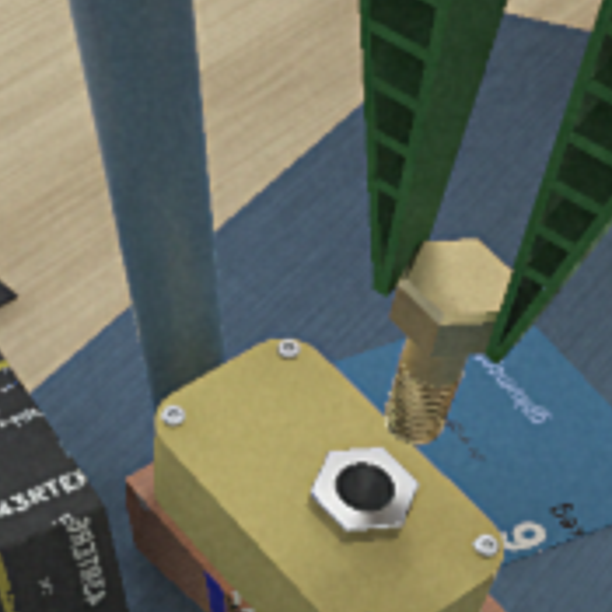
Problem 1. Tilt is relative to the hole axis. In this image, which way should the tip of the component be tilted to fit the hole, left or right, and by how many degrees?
Right, 2 degrees
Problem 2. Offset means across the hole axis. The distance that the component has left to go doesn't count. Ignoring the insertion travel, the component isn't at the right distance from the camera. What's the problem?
It's too far from the camera.
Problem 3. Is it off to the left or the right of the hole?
right
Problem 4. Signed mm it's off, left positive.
-6.1 mm
